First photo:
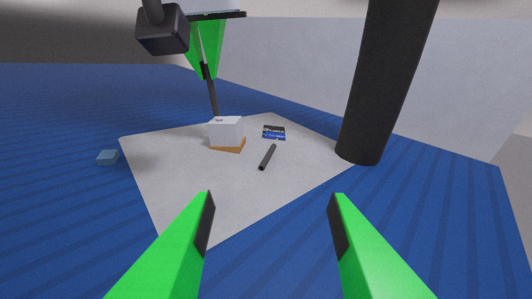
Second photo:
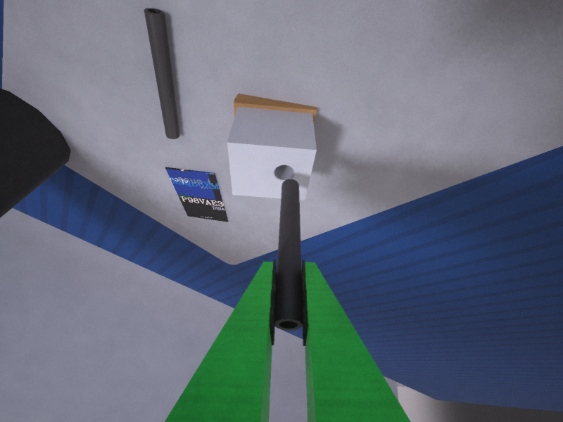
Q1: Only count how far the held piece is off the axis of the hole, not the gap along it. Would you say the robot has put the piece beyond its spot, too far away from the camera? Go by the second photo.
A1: Yes
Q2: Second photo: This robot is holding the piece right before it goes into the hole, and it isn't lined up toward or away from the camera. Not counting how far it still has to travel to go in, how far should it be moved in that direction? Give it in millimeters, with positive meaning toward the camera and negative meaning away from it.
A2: +2.0 mm
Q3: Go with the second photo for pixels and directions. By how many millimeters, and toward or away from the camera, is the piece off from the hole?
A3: 2.0 mm away from the camera.
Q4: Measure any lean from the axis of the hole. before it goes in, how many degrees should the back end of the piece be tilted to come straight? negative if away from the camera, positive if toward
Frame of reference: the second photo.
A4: -7°
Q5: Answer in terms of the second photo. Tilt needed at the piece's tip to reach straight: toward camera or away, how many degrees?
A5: Toward, 7°
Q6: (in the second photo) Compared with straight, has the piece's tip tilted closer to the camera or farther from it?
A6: Farther from the camera.
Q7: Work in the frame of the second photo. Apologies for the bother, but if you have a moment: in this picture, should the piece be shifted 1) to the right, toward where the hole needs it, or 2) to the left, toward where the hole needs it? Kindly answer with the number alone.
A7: 2
